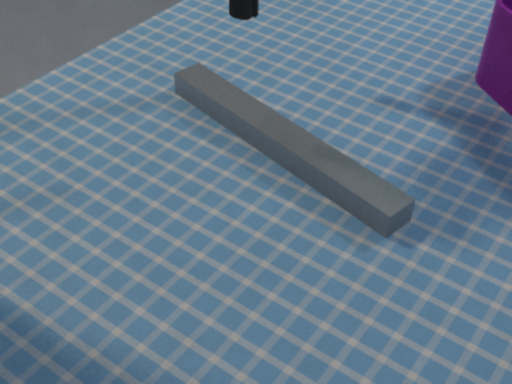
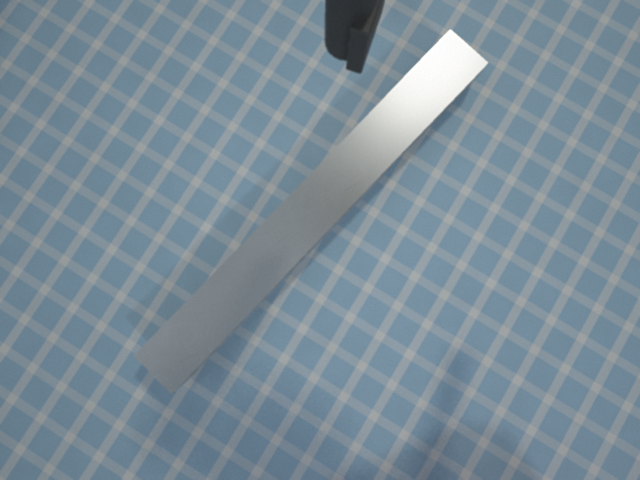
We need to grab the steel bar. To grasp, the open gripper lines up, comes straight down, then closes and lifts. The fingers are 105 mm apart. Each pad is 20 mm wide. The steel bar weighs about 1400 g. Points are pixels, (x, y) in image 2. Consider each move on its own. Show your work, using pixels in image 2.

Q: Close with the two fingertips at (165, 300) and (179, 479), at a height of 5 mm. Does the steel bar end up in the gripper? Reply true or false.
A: Way in: clear.
The fingers overlap it by 18 mm from their tips.
They meet a corner or a slope.
That's too steep for friction to hold.
Answer: false

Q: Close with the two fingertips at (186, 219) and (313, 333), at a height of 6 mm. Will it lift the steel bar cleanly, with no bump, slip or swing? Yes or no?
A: Way in: clear.
The fingers overlap it by 16 mm from their tips.
Width at the pads: 30 mm
Once gripped, the pads press on it head-on.
Weight: about 1400 g
Center of mass: (317, 207), 58 mm horizontally from the middle of where it's gripped
That's more twist than the pads can resist.
Answer: No

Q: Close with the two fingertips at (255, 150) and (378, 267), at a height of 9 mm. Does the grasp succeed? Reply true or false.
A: Way in: clear.
The fingers overlap it by 13 mm from their tips.
Width at the pads: 29 mm
Once gripped, the pads press on it head-on.
Weight: about 1400 g
Center of mass: (317, 207), 1 mm horizontally from the middle of where it's gripped
The pads can hold that.
Answer: true
